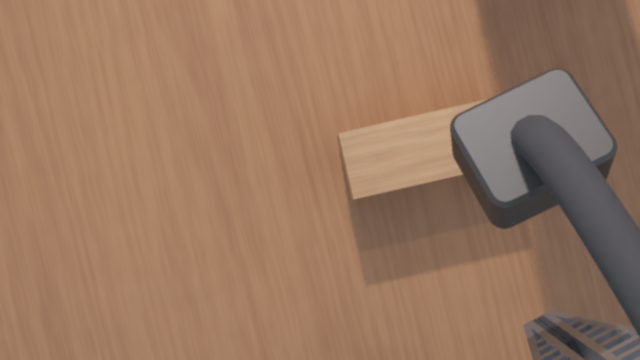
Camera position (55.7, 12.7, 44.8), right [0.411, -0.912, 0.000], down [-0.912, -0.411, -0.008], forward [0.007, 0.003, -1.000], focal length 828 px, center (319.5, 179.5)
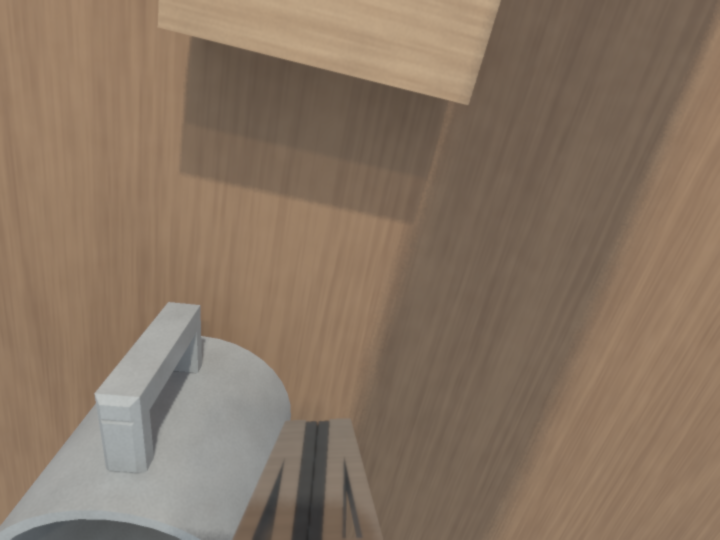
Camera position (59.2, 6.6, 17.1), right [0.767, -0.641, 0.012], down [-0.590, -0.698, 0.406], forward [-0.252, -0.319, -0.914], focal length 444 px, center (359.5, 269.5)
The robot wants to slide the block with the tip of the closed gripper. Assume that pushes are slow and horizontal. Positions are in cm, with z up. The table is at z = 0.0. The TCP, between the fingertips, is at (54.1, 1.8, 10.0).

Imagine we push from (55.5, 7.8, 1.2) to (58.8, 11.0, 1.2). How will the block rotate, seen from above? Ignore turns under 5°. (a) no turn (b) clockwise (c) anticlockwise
b
